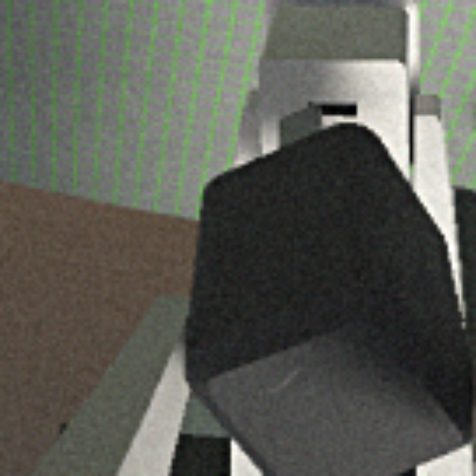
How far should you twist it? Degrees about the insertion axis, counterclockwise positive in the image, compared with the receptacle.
-27

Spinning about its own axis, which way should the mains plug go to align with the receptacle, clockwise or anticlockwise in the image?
It should go clockwise.

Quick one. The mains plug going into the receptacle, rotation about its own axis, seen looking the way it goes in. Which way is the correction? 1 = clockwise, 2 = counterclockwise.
1

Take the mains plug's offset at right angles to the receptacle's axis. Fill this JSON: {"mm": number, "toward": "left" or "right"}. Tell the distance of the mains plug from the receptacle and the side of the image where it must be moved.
{"mm": 1.7, "toward": "right"}

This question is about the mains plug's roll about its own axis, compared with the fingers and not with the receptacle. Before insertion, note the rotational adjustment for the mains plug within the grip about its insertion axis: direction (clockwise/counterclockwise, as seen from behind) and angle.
Clockwise, 27°

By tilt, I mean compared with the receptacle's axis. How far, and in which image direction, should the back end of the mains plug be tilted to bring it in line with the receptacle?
6° to the left
